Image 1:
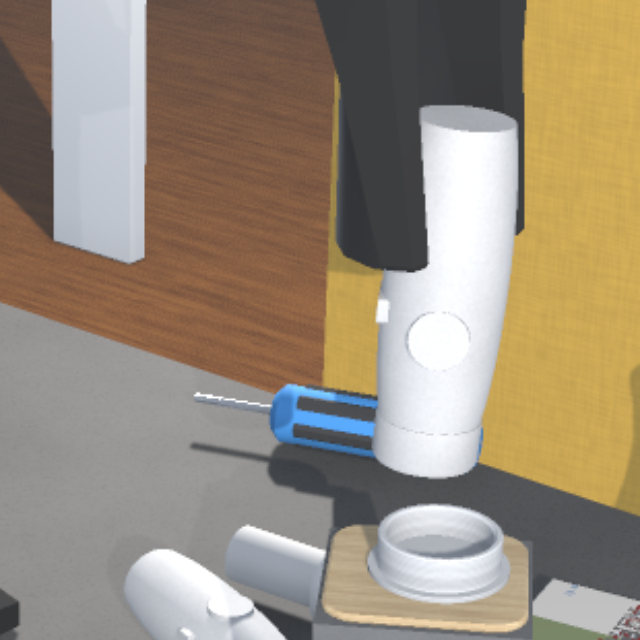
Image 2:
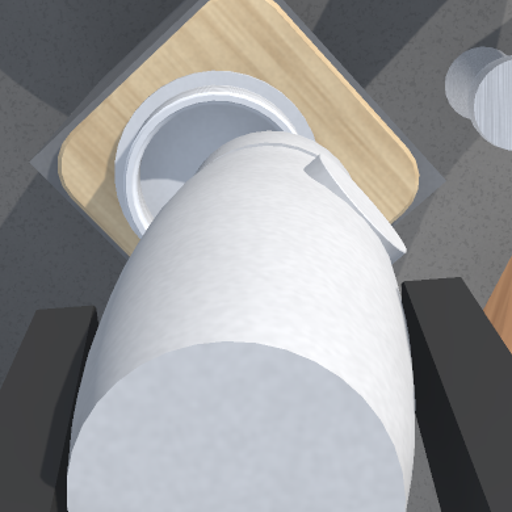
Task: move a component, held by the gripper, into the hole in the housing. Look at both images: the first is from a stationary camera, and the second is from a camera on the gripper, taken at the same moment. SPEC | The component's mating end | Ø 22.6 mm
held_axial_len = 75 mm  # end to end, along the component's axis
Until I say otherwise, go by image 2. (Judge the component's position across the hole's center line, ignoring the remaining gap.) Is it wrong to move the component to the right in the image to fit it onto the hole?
Yes
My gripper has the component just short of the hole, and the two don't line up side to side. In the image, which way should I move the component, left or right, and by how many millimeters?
Left, 7 mm
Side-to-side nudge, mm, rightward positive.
-7 mm
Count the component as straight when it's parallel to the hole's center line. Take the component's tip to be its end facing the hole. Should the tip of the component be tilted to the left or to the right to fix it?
The tip should be tilted to the left.
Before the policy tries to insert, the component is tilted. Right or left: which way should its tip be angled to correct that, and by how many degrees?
Left, 4 degrees
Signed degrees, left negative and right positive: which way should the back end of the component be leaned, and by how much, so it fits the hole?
+4°
